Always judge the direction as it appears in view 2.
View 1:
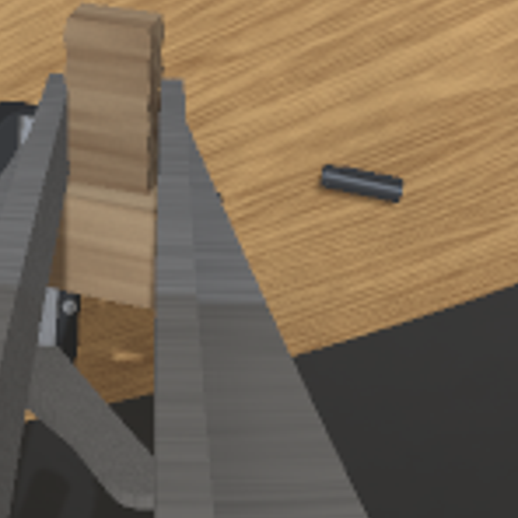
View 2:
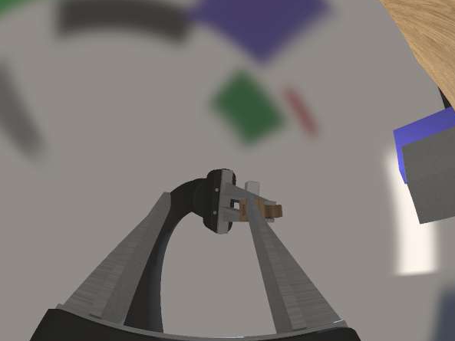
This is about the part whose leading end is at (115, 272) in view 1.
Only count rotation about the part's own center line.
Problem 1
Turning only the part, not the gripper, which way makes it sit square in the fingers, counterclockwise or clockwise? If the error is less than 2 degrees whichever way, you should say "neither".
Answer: Clockwise
